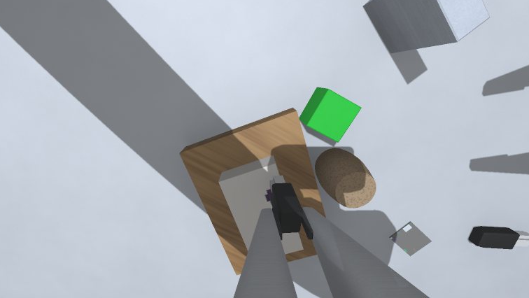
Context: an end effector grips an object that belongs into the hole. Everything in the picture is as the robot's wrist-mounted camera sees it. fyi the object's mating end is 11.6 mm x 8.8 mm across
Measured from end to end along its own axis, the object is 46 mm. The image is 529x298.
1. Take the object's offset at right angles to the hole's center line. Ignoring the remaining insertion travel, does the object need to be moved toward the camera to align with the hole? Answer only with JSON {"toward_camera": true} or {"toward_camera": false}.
{"toward_camera": false}
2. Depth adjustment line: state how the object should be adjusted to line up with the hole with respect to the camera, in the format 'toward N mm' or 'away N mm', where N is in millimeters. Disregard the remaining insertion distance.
away 11 mm
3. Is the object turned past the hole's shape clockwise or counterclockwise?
clockwise
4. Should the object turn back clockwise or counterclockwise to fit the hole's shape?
counterclockwise
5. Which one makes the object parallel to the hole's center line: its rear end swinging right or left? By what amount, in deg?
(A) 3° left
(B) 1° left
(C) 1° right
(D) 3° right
A
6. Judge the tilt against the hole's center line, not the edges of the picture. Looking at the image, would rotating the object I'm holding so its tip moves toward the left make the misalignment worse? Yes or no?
Yes
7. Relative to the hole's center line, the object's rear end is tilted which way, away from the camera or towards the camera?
Away
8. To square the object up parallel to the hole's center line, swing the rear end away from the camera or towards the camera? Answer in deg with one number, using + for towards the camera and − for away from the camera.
8
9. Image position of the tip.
x=277, y=182
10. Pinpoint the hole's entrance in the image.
x=273, y=196
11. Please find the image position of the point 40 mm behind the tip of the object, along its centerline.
x=288, y=216
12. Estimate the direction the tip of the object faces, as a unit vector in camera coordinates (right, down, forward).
[-0.04, -0.51, 0.86]
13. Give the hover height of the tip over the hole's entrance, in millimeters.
3 mm
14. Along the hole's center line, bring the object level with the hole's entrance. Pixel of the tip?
x=277, y=181
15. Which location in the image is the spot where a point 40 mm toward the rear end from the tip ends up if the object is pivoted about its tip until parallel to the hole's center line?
x=283, y=209
